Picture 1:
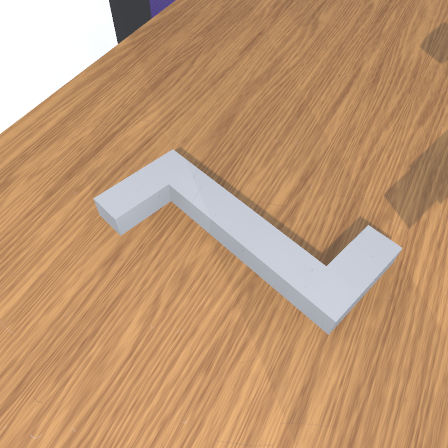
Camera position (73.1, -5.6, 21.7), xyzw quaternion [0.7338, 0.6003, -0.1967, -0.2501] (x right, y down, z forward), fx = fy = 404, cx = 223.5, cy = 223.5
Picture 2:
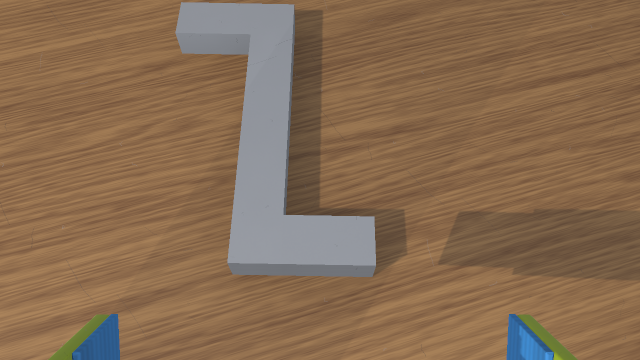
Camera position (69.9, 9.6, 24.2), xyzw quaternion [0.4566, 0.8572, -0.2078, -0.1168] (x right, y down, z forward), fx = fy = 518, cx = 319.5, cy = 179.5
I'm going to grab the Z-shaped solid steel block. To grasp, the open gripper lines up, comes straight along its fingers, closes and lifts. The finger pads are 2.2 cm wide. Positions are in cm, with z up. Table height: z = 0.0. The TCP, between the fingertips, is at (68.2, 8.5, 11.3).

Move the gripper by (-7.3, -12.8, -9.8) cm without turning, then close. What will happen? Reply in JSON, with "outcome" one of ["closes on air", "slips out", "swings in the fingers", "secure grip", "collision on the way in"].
{"outcome": "collision on the way in"}

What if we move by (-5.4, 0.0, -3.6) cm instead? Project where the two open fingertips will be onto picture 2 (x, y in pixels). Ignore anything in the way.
(268, 236) and (537, 236)
